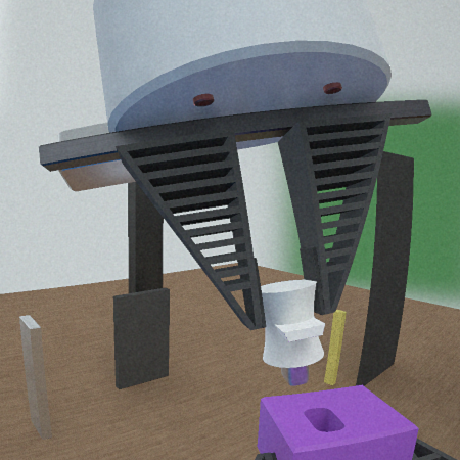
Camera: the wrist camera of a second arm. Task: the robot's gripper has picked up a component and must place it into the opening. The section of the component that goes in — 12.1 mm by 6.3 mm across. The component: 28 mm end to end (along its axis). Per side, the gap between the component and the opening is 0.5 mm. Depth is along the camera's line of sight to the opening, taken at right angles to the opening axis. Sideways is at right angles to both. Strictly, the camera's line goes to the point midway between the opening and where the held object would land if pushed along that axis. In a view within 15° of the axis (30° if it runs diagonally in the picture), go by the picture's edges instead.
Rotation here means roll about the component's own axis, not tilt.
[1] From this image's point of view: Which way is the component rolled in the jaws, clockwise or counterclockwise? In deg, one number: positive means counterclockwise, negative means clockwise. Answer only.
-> -4

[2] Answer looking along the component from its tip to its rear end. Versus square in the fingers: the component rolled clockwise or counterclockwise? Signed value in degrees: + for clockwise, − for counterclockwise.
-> -4
